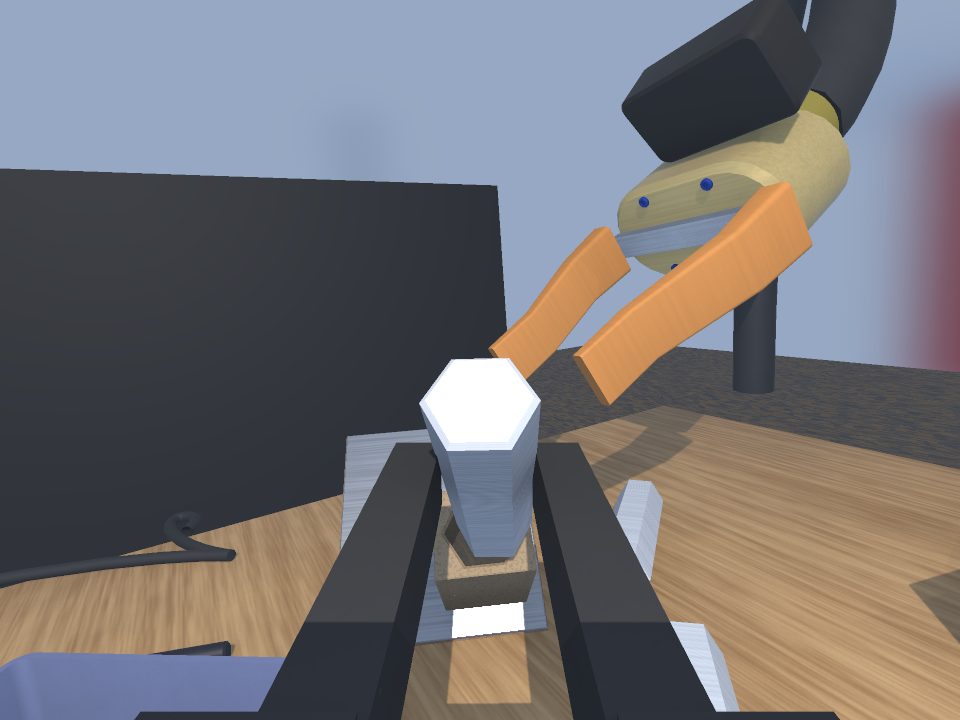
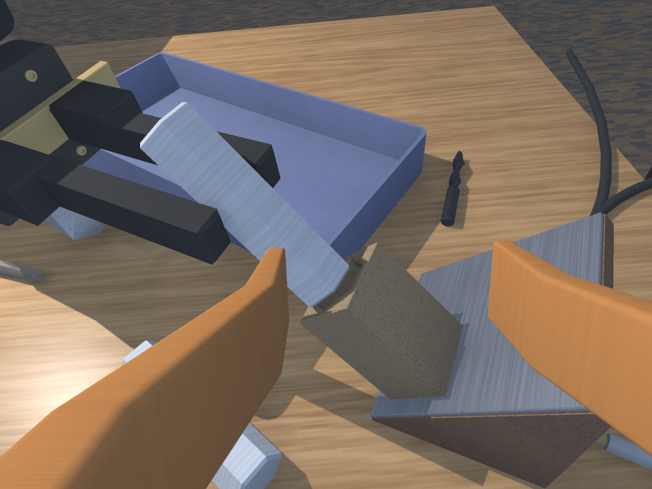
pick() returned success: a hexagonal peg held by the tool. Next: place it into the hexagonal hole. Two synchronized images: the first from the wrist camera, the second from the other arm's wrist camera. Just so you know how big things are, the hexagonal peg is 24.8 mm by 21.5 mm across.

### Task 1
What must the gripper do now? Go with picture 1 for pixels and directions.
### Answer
Tilt the hexagonal peg's rear end 3° right, pivoting on its tip. Turn it 6° counterclockwise, as seen from its rear end. Move the hexagonal peg 4.1 mm left and 0.6 mm to the near side. Then push it straight in.
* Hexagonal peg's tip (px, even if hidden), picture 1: (494, 524)
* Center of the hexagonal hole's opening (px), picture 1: (481, 529)
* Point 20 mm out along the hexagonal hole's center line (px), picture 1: (481, 509)
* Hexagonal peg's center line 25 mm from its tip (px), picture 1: (491, 498)
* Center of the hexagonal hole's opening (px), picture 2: (337, 282)
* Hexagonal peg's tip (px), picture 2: (327, 284)
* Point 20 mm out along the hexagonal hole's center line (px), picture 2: (301, 249)
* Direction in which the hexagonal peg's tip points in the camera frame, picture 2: [0.68, 0.68, 0.26]
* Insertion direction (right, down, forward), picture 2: [0.70, 0.65, 0.29]
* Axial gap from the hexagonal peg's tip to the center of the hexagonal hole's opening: 3.5 mm
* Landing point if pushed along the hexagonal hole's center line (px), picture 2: (334, 290)
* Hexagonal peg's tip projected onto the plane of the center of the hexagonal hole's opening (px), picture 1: (494, 527)

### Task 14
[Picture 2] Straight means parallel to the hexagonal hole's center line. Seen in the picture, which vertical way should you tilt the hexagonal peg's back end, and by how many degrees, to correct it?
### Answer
Down, 2°

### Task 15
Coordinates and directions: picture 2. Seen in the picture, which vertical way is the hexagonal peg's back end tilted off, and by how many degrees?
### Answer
Up, 2°
